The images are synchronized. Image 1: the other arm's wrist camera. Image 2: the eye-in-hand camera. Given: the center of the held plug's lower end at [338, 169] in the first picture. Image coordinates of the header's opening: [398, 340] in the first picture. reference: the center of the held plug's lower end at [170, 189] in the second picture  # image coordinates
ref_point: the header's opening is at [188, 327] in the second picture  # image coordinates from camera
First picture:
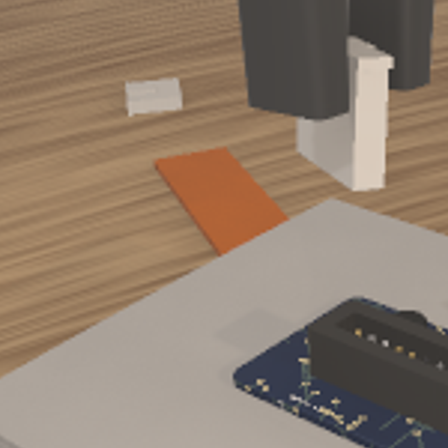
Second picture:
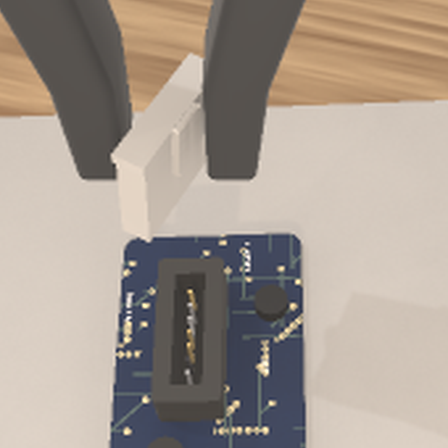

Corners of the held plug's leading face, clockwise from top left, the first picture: [296, 152], [325, 149], [383, 189], [353, 192]
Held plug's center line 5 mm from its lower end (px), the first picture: [339, 141]
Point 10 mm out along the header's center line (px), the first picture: [399, 290]
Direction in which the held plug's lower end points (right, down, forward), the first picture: [-0.04, 0.87, 0.49]
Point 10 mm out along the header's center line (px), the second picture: [181, 303]
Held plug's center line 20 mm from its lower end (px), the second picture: [167, 117]
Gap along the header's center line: 29 mm
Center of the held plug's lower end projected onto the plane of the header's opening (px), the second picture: [189, 270]
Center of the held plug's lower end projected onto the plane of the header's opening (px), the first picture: [340, 318]

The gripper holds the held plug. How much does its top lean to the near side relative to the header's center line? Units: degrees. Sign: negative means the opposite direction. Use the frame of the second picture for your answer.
-0.5

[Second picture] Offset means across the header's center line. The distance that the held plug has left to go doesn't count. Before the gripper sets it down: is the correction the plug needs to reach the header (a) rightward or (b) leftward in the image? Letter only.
b

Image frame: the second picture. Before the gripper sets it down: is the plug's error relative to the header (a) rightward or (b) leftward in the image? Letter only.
a

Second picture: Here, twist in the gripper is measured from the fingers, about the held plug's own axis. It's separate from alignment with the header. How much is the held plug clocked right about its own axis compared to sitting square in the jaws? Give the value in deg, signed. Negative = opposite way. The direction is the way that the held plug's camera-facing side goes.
-26.8

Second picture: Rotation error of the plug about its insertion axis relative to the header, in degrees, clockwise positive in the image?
+26.9

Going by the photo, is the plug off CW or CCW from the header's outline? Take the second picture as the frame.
It's off 26.9° CW.

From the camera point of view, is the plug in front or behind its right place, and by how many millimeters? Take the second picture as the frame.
Behind, 13 mm
